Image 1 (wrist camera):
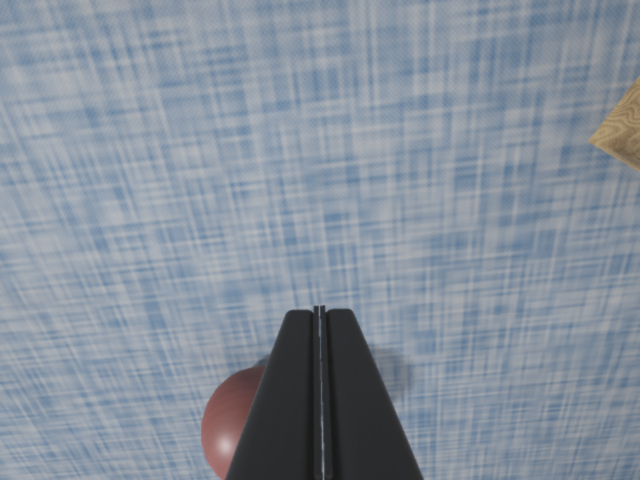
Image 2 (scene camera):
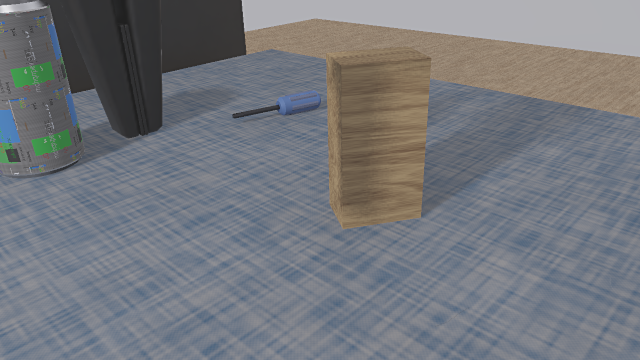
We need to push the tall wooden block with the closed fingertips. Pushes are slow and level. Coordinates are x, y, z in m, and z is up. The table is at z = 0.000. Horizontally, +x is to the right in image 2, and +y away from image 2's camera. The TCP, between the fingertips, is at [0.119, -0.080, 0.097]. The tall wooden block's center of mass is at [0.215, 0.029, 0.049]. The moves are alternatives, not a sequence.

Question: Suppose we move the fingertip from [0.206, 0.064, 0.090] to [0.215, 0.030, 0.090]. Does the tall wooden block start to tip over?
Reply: Yes

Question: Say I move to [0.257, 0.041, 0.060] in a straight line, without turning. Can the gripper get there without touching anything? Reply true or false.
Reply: false

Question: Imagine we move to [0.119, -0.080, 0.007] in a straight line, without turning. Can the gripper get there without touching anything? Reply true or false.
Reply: true

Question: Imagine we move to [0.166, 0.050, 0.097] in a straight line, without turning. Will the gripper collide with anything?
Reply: No
